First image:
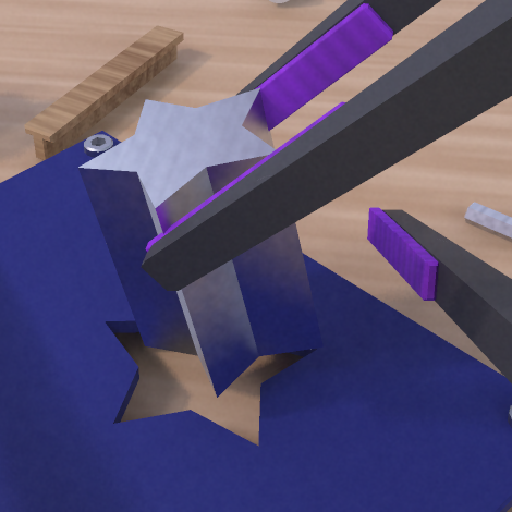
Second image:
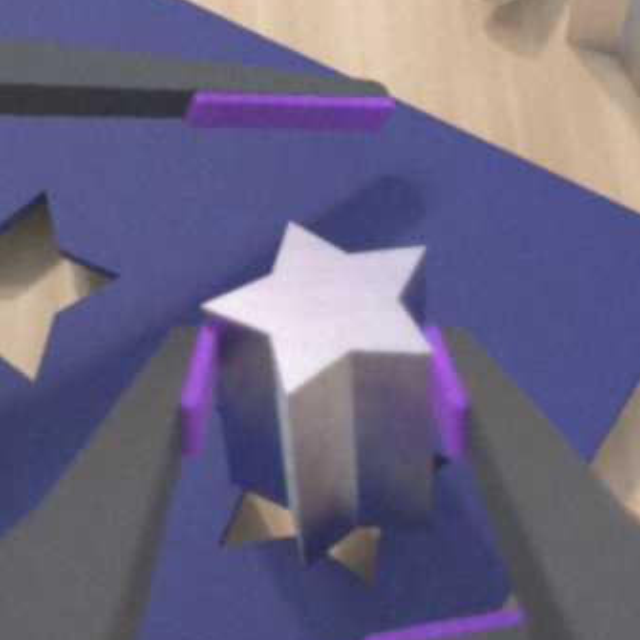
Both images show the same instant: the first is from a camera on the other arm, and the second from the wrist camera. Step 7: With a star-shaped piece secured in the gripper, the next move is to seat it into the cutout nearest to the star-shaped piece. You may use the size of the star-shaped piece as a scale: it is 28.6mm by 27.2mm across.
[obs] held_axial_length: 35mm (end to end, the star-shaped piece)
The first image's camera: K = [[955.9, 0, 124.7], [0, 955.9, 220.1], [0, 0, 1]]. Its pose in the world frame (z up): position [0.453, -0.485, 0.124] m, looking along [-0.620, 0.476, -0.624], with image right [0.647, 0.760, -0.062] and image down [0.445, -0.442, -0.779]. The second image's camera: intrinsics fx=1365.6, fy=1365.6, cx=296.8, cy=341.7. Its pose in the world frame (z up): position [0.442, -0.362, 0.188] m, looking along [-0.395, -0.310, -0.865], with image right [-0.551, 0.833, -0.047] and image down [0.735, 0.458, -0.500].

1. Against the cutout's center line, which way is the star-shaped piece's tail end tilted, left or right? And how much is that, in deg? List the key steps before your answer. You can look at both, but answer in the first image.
Leading end at (236, 325)
30 mm back along its center line: (191, 172)
If it were straight, that would be at (238, 171)
The difference has a component of 47.0 px left
At about 7.2 px/mm, that's 47.0 / 7.2 = 6.5 mm
Its tail end leans asin(6.5 / 30) = 13° that way, so its leading end points right
Answer: left, 13 degrees

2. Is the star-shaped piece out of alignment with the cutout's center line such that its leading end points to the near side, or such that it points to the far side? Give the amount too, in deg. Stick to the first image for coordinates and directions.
near side, 2 degrees

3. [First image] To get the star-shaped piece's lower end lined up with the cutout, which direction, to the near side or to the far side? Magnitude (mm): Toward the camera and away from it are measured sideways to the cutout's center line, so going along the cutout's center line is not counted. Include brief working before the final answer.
The first image: leading end at (236, 325), cutout at (202, 360)
The second image: leading end at (339, 480), cutout at (321, 468)
Let g be the gap along the axis, d the offset away from the first image's camera, and s the offset to the right in the first image
s ≈ 5.4 mm
In the first image it looks 5.5 mm out along the axis: 0.68 g + 0.73 d - 0.02 s = 5.5
In the second image it looks 2.3 mm across the axis (right is positive): 0.99 d + 0.15 s = 2.3
Solving: g = 6.6 mm, d = 1.5 mm
Answer: near side, 1.5 mm
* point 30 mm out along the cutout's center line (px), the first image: (199, 215)
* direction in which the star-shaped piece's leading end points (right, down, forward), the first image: [0.27, 0.78, 0.57]
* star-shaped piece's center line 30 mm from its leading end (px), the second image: (329, 332)
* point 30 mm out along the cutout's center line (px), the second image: (314, 367)
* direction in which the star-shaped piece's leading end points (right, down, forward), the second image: [0.06, 0.68, 0.73]
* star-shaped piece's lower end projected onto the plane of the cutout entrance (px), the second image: (340, 500)
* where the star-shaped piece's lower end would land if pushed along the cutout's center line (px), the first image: (236, 354)

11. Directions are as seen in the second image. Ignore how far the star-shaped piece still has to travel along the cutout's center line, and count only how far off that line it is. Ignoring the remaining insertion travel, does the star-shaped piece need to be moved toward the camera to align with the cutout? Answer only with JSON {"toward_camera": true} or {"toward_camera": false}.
{"toward_camera": false}

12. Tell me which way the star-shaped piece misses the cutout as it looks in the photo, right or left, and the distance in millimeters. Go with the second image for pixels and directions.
Right, 2.3 millimeters
